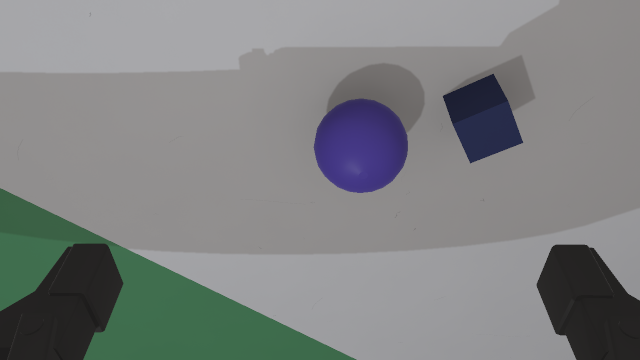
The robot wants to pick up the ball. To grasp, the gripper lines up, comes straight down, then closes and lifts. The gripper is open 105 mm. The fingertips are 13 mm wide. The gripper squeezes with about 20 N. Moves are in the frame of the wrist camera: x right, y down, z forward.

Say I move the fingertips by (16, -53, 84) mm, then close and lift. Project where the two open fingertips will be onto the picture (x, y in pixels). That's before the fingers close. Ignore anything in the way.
(236, 103) and (491, 103)

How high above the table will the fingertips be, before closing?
27 mm

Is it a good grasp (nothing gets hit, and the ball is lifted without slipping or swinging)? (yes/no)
no

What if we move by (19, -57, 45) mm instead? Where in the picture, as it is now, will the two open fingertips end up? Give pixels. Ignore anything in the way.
(227, 74) and (539, 73)

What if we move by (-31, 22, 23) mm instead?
(42, 325) and (401, 327)

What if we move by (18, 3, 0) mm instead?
(188, 275) and (615, 277)
